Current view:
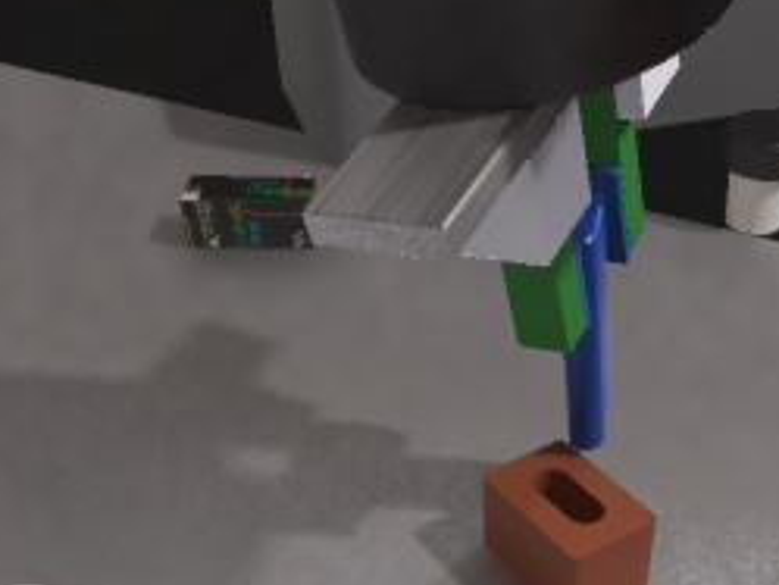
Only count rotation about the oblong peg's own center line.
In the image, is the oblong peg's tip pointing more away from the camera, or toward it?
away
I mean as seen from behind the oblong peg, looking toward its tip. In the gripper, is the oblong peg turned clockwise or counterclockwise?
counterclockwise
